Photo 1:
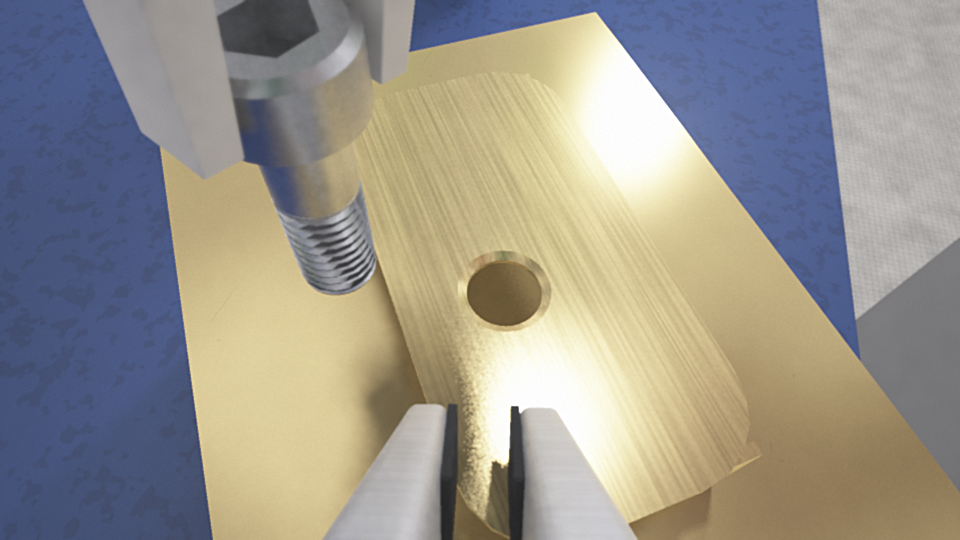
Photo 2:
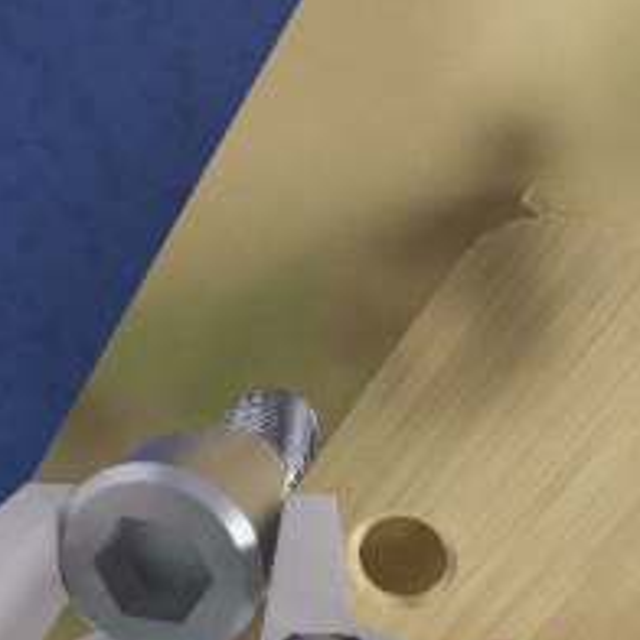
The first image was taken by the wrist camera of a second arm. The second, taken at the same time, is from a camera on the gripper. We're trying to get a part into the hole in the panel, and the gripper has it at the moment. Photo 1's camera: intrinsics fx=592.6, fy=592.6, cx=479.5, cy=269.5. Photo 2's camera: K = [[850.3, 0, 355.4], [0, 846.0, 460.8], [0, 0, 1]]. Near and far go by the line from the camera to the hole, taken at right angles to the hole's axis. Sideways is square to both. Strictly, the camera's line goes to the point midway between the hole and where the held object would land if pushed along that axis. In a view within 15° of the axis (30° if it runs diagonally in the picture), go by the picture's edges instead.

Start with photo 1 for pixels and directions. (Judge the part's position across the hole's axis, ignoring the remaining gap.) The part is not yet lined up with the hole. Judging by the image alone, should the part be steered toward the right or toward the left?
Toward the right
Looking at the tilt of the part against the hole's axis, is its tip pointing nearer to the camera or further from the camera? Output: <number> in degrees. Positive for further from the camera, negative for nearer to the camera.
-1
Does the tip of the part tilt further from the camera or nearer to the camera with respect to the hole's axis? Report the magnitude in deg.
nearer, 1°
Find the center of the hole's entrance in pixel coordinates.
(504, 289)
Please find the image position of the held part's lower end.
(339, 265)
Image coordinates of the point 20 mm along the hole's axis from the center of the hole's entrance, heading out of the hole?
(511, 240)
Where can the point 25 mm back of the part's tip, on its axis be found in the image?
(316, 187)
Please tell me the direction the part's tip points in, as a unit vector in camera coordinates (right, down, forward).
[-0.03, 0.54, 0.84]
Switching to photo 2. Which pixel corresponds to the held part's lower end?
(276, 429)
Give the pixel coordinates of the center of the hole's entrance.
(401, 560)
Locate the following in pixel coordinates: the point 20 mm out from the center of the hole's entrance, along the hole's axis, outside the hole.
(388, 610)
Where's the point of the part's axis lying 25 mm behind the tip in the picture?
(235, 476)
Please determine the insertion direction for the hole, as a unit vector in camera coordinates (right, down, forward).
[0.17, -0.32, 0.93]
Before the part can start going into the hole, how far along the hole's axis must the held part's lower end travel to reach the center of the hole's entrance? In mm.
10.7 mm
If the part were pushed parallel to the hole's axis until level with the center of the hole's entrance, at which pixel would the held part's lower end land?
(291, 413)
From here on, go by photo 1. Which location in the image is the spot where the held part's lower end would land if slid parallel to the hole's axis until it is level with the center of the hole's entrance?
(347, 290)
